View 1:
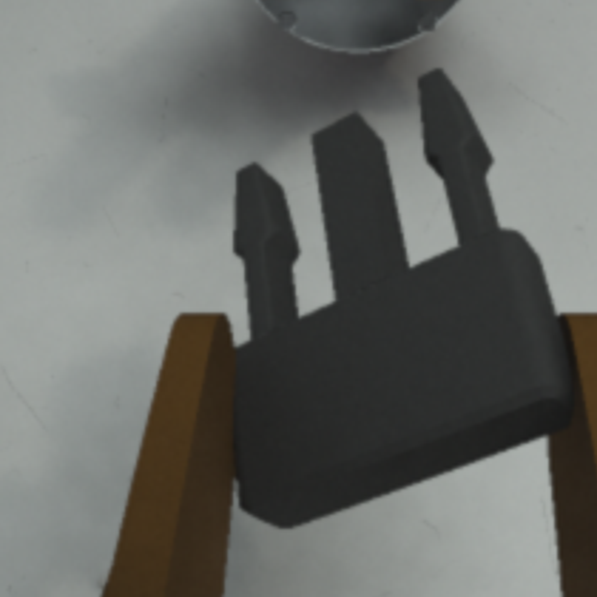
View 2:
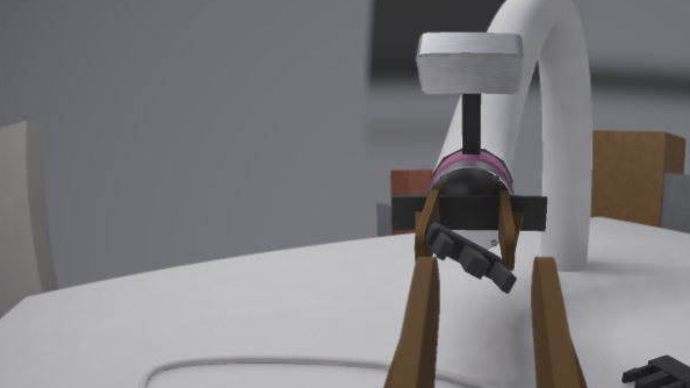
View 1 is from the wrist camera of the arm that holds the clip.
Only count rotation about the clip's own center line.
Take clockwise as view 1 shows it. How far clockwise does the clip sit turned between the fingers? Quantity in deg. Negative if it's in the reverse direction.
-28.6

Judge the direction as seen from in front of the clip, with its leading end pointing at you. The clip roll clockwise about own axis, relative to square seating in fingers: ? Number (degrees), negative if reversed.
+28.6
